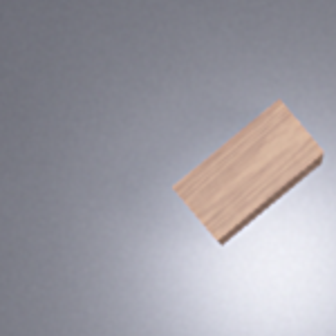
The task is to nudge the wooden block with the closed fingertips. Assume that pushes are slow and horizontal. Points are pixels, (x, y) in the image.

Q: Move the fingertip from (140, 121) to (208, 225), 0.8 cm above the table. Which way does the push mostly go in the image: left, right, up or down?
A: down

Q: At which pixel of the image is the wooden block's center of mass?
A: (249, 175)

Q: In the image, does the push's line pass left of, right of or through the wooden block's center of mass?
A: Left of it

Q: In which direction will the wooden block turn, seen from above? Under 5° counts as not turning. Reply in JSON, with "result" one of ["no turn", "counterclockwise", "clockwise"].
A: {"result": "counterclockwise"}
